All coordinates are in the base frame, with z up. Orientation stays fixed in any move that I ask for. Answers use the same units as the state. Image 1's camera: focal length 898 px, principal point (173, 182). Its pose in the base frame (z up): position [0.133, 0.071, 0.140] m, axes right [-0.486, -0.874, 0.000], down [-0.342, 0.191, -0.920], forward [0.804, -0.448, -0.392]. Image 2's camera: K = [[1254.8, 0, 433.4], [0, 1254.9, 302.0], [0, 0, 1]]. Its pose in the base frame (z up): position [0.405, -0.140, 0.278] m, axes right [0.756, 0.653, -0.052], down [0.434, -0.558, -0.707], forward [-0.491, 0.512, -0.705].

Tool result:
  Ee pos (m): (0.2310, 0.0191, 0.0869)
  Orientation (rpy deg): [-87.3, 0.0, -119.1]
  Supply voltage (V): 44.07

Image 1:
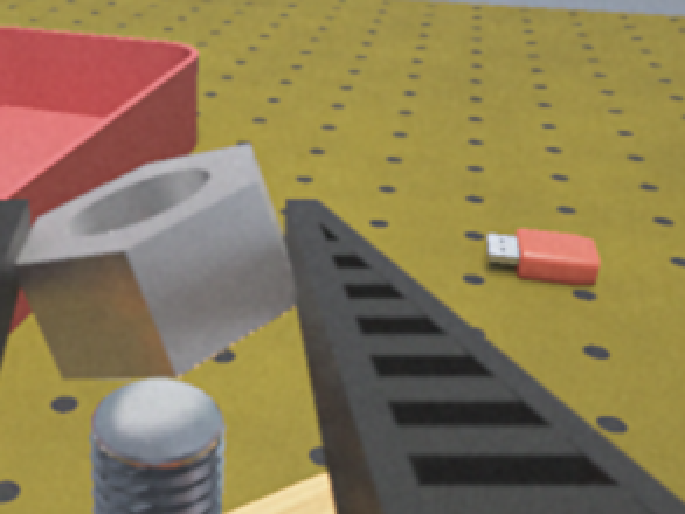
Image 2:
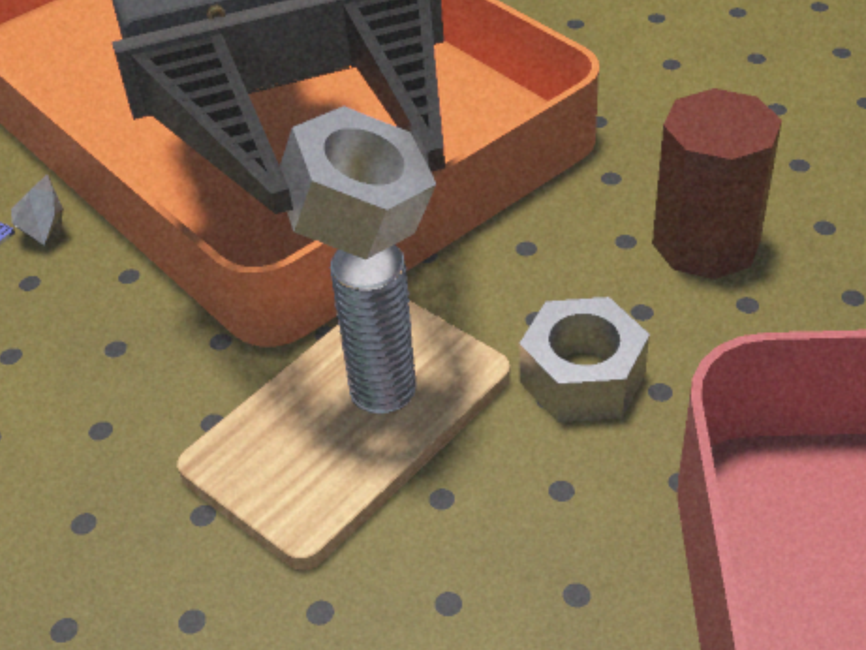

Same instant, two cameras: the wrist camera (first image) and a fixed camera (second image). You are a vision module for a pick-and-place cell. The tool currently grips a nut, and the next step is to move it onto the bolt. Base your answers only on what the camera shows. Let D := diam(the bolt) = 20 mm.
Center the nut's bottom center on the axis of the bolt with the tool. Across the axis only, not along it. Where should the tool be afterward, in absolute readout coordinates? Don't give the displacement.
(0.2340, 0.0215, 0.0869)

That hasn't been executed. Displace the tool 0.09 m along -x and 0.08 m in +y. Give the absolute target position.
(0.1410, 0.0991, 0.0869)
